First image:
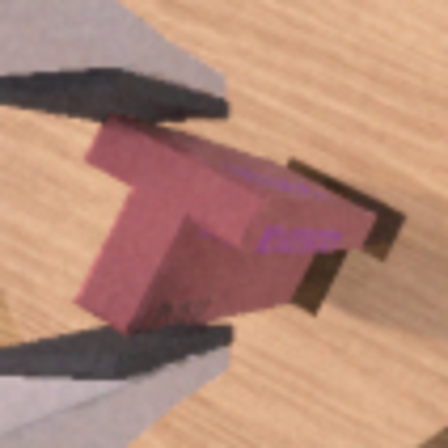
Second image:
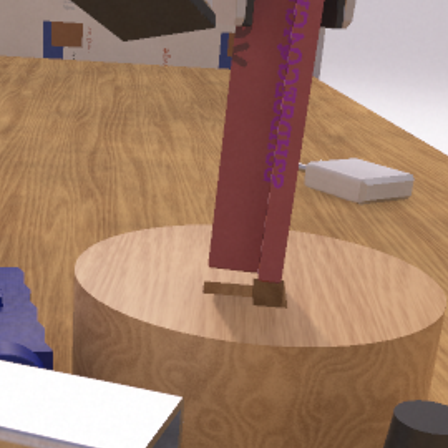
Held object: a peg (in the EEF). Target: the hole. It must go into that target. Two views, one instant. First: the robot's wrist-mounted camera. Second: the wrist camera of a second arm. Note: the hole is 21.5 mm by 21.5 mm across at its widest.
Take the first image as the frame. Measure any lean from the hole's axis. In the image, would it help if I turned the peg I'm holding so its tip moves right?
Yes

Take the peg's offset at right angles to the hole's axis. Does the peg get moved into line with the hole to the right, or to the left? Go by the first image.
right

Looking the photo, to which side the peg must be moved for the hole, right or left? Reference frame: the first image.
Right

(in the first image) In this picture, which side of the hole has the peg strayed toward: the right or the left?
It has strayed toward the left.
